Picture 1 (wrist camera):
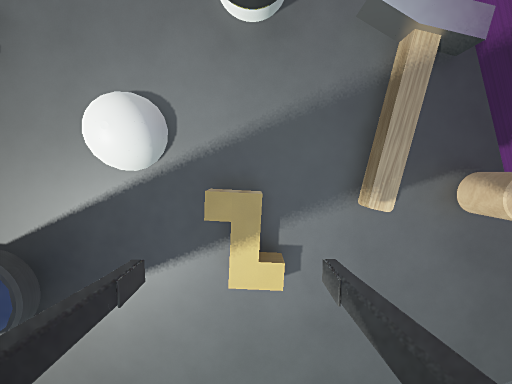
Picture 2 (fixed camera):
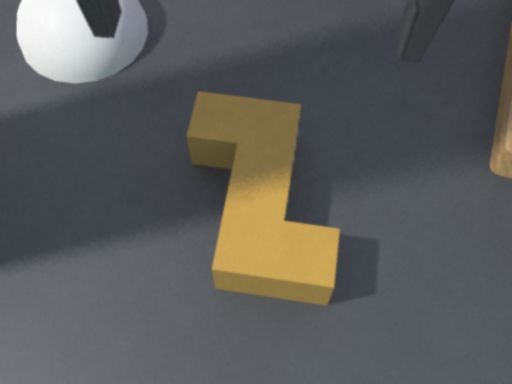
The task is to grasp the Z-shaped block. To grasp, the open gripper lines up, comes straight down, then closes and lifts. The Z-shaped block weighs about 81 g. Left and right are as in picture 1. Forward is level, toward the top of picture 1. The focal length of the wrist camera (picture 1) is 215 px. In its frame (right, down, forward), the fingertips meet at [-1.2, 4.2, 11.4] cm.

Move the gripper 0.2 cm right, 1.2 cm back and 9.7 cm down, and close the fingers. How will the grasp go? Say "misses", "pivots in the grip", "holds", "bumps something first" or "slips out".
holds

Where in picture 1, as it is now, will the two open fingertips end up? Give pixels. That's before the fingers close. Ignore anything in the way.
[197, 236] and [293, 236]
